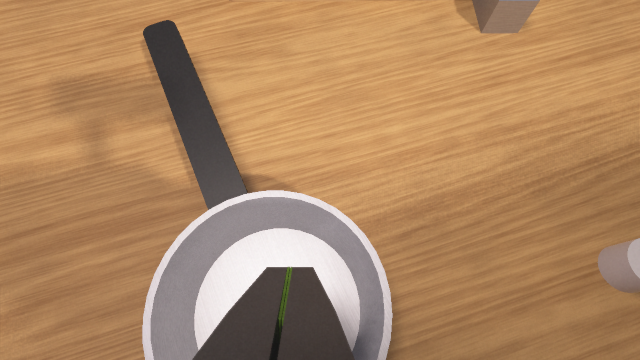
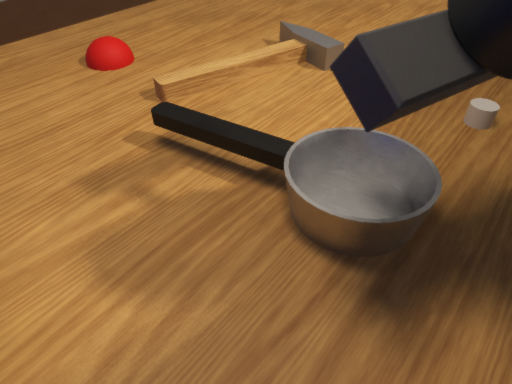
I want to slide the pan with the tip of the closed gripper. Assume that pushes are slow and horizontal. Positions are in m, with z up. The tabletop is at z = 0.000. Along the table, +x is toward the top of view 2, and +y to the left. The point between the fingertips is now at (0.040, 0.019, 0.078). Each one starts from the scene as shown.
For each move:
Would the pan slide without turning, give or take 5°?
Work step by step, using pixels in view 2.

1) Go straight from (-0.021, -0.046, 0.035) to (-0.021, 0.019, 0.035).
Center of mass: (337, 187)
Path: (485, 222) to (385, 221)
Looking along the push, its line passes 0.056 m left of the center of mass.
Pushing on the left turns it clockwise.
Answer: No.

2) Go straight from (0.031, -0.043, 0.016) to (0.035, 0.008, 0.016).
Center of mass: (337, 187)
Path: (441, 191) to (375, 188)
Looking along the push, its line passes 0.001 m right of the center of mass.
That leaves almost no lever to turn it.
Answer: Yes.
